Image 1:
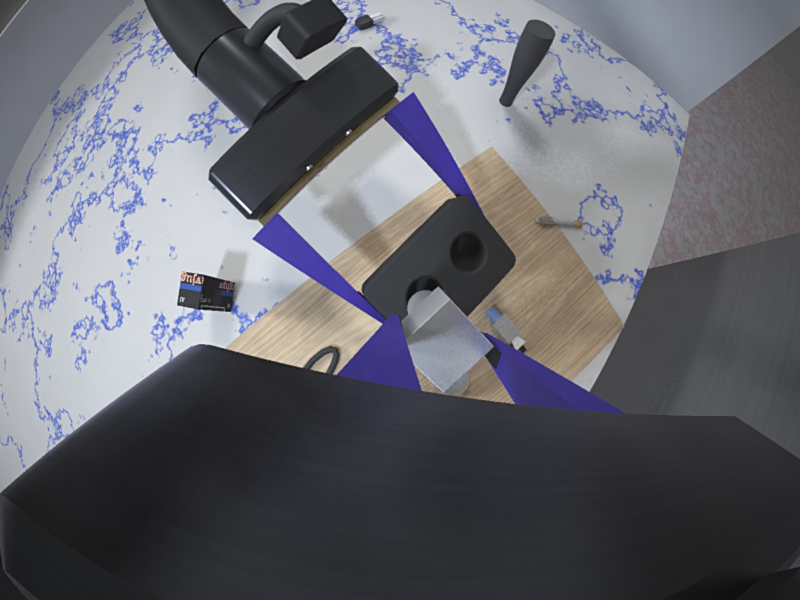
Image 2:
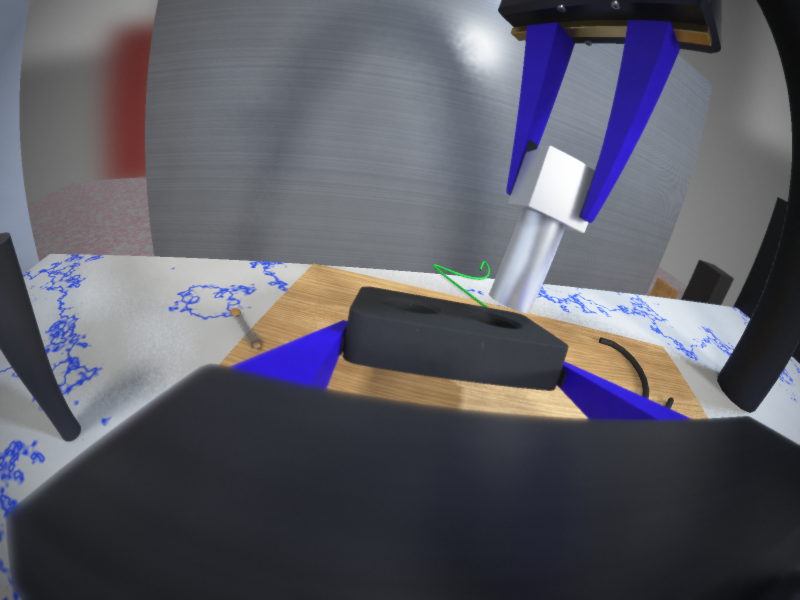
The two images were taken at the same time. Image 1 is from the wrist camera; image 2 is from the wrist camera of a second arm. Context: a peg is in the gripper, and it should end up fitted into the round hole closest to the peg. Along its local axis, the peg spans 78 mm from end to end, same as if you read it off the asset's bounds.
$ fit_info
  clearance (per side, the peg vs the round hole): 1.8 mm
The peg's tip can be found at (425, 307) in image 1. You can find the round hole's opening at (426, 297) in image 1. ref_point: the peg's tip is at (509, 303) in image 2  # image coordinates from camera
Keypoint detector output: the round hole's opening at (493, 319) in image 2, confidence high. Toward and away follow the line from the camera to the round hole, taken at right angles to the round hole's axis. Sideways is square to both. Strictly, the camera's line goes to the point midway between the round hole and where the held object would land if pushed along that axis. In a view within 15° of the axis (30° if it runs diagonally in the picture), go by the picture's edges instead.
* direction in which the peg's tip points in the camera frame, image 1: [-0.05, -0.20, 0.98]
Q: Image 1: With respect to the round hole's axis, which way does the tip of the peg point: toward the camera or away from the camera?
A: away
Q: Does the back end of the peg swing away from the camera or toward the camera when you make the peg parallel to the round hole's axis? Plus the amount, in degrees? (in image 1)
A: away, 8°
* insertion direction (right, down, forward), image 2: [-0.18, 0.97, 0.19]
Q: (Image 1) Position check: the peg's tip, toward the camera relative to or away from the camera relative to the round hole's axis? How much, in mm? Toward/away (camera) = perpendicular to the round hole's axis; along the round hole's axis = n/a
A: toward, 0.5 mm
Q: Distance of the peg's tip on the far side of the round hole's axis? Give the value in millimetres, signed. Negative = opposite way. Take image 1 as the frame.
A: -0.5
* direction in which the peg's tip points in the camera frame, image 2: [-0.33, 0.90, 0.29]
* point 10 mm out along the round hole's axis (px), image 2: (498, 300)
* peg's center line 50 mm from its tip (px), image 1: (436, 329)
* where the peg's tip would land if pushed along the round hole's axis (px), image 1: (421, 305)
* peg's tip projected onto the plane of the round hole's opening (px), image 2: (505, 321)
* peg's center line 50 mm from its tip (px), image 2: (545, 212)
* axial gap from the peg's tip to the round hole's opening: 9.7 mm
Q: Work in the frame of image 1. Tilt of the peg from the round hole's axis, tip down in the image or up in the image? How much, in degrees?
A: up, 7°
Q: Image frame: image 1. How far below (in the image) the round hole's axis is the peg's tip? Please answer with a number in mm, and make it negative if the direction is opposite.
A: 6.8
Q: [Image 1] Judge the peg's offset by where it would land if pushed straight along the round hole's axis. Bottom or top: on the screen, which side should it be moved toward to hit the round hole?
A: top
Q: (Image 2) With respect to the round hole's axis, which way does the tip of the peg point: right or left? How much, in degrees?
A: left, 10°
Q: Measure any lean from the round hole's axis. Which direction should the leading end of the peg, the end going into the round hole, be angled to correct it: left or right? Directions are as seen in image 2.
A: right
